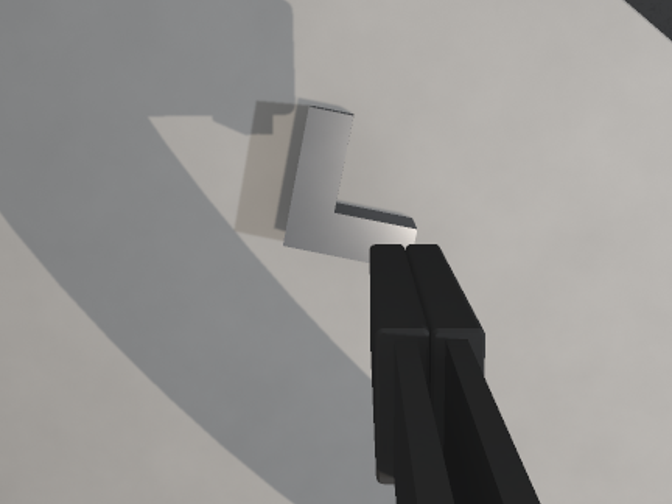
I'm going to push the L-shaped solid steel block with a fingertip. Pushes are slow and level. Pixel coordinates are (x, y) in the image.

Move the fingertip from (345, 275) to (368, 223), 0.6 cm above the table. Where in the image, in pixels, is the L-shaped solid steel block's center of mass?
(338, 199)

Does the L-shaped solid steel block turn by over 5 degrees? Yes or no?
Yes
